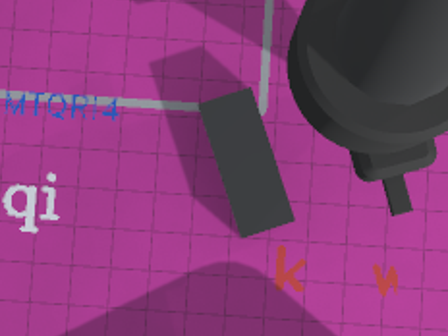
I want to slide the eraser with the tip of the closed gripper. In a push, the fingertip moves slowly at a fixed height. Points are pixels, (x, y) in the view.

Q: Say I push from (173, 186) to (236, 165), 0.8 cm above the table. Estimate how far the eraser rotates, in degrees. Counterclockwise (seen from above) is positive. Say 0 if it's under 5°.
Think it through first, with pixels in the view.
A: In the view, it goes mostly right.
The center of mass is at (246, 162).
The push's line passes through the center of mass.
Pushing right, through the center of mass, slides it with almost no turn.
Answer: 0
